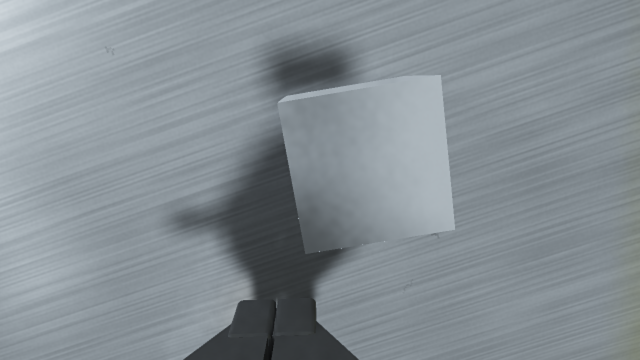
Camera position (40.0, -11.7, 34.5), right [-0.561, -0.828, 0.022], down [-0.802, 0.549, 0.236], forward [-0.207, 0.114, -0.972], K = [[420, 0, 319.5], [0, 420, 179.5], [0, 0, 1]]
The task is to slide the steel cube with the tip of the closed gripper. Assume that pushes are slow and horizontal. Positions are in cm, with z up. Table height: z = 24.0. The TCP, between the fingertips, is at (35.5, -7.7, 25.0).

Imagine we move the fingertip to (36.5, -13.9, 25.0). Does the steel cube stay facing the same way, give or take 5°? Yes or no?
No

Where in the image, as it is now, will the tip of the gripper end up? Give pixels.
(476, 151)
